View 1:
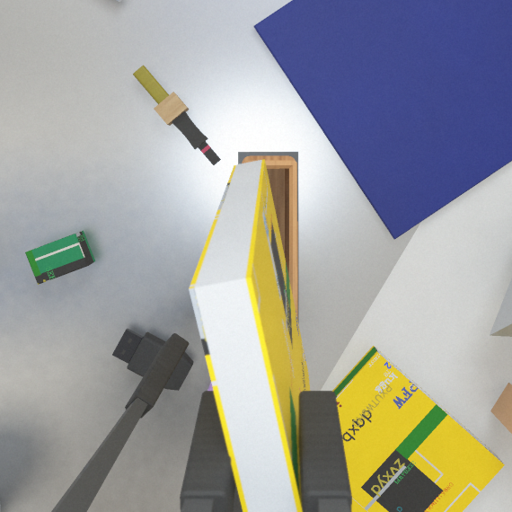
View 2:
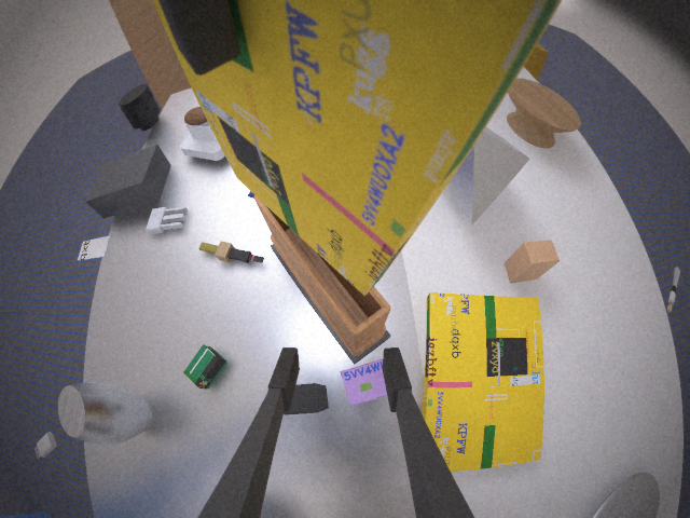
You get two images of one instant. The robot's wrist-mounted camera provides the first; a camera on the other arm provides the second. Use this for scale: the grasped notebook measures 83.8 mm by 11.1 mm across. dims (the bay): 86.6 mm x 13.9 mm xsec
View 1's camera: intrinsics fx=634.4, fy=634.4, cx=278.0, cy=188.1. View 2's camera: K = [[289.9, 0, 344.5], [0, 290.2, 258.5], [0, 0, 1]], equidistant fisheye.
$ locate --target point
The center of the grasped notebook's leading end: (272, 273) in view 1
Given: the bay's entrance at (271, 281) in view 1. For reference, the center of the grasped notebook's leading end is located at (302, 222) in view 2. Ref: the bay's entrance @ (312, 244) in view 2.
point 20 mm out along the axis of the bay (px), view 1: (272, 292)
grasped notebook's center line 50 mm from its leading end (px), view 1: (271, 335)
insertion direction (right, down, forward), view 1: [-0.03, -0.04, 1.00]
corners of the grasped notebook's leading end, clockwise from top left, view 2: (237, 178), (253, 164), (382, 277), (364, 296)
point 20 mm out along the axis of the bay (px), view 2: (306, 221)
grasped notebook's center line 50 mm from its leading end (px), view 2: (287, 155)
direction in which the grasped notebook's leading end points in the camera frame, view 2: [-0.04, 0.28, 0.96]
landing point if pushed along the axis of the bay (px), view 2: (306, 236)
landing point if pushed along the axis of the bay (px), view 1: (271, 267)
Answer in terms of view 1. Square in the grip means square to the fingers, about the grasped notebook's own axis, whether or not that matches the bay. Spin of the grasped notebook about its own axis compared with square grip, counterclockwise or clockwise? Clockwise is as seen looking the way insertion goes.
counterclockwise
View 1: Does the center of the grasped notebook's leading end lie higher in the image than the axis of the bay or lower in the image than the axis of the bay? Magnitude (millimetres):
higher, 5 mm
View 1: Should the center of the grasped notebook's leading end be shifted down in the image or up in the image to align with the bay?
down
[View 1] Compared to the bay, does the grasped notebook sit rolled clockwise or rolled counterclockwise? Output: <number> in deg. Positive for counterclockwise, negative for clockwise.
+11
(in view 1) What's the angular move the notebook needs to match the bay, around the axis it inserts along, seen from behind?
11 degrees clockwise
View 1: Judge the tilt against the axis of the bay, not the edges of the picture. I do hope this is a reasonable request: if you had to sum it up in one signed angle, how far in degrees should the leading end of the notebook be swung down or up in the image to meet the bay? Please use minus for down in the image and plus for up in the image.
-10°
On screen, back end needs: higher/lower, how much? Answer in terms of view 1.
Higher, 10°
